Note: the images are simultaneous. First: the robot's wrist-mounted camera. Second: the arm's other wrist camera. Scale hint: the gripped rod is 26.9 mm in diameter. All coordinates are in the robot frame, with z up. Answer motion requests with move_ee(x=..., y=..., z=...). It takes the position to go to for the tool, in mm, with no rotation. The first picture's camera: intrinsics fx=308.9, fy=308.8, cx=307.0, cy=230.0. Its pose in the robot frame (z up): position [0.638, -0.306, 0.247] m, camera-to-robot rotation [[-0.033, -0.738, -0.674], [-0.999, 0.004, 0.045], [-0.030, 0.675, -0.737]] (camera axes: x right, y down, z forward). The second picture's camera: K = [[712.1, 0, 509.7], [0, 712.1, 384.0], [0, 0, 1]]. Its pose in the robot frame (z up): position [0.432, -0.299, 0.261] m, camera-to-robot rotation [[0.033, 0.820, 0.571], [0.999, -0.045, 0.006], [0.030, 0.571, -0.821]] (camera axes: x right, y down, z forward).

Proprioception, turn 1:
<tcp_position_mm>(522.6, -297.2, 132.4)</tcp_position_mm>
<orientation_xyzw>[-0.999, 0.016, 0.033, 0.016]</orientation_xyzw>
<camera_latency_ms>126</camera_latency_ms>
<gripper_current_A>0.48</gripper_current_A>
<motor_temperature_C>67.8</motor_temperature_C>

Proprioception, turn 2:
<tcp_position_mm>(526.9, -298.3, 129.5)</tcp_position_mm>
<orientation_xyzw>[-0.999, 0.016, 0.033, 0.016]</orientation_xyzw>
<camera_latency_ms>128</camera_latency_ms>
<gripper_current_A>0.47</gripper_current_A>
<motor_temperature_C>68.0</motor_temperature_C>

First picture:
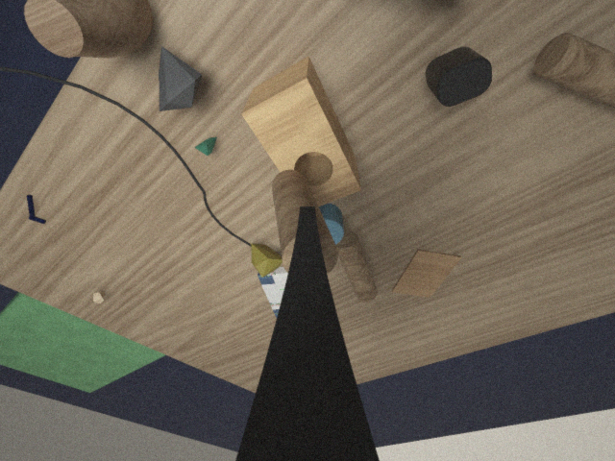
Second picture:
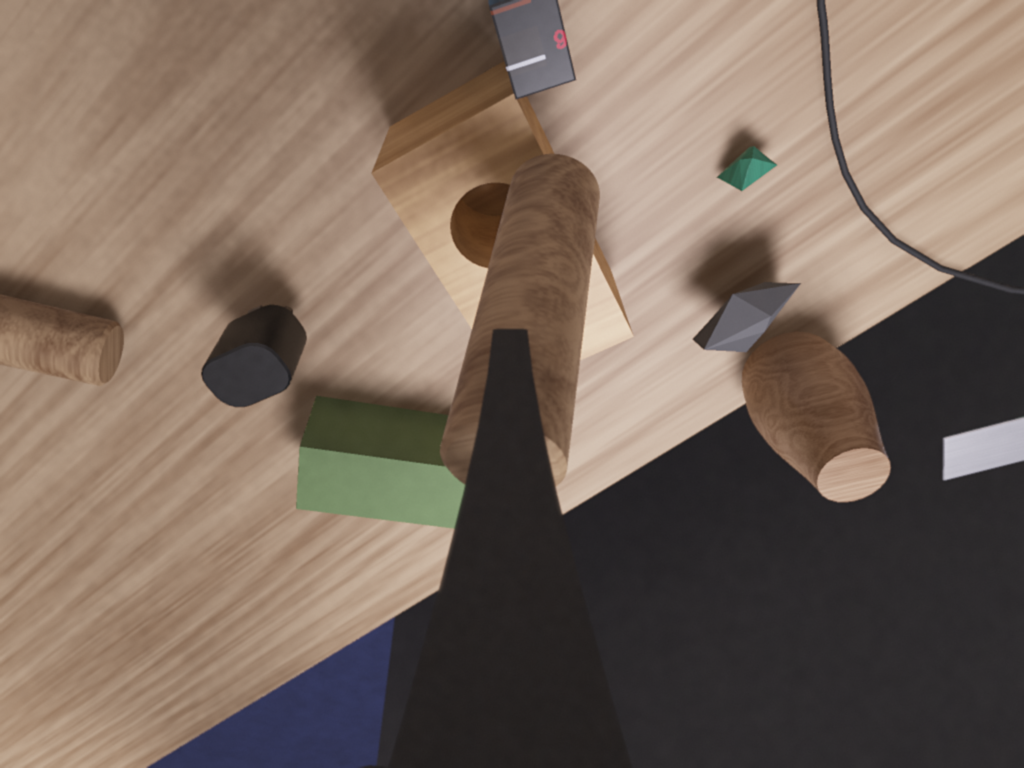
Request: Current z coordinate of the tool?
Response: 129.5 mm
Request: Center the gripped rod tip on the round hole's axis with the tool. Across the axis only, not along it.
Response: move_ee(x=538.9, y=-316.5, z=129.5)
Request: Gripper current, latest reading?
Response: 0.47 A
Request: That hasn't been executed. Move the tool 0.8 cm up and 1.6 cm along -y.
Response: move_ee(x=526.9, y=-314.3, z=137.5)
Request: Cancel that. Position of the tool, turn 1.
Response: (522.6, -297.2, 132.4)
